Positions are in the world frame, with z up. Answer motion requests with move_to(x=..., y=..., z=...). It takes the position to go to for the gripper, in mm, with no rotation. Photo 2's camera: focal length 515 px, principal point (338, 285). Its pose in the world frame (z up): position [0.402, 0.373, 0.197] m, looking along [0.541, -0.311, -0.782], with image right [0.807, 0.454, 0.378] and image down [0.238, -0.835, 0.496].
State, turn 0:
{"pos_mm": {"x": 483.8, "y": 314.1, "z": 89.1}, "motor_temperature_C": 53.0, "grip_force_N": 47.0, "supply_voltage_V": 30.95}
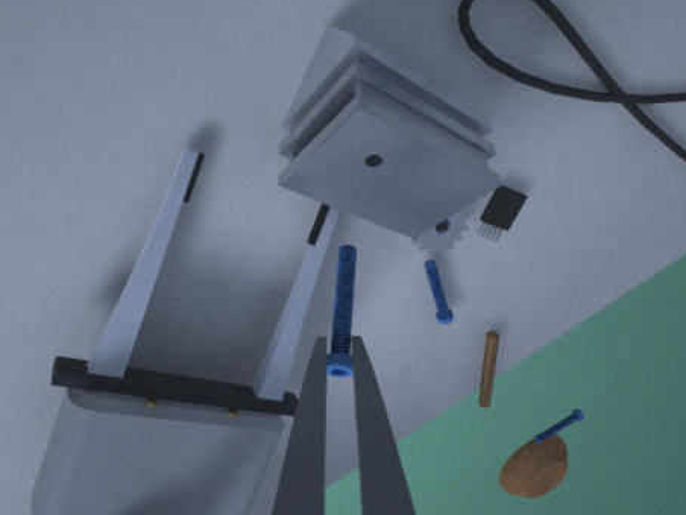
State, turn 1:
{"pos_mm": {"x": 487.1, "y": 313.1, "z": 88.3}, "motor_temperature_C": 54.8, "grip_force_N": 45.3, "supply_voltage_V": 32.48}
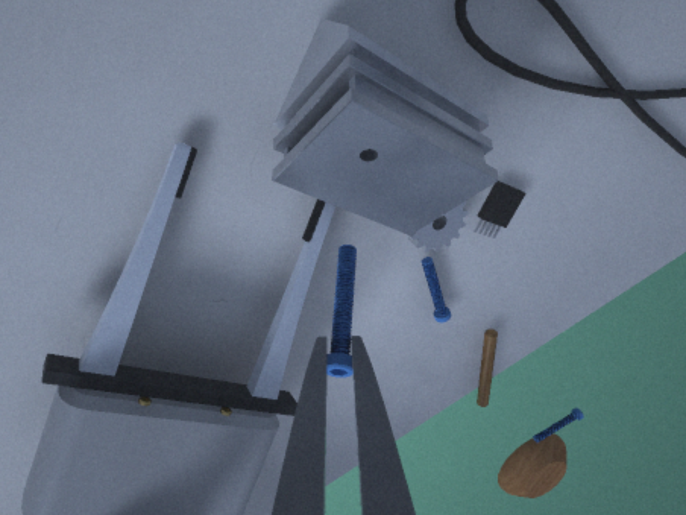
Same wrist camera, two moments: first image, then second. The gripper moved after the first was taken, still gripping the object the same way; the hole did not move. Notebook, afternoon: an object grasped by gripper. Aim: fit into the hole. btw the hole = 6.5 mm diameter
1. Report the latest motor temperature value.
54.8 C

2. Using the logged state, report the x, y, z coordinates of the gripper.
{"x": 487.1, "y": 313.1, "z": 88.3}

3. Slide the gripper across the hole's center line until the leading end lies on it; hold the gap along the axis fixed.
move_to(x=491.4, y=319.5, z=93.2)

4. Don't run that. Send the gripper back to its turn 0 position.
move_to(x=483.8, y=314.1, z=89.1)

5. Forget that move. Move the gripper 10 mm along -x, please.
move_to(x=477.1, y=313.1, z=88.3)
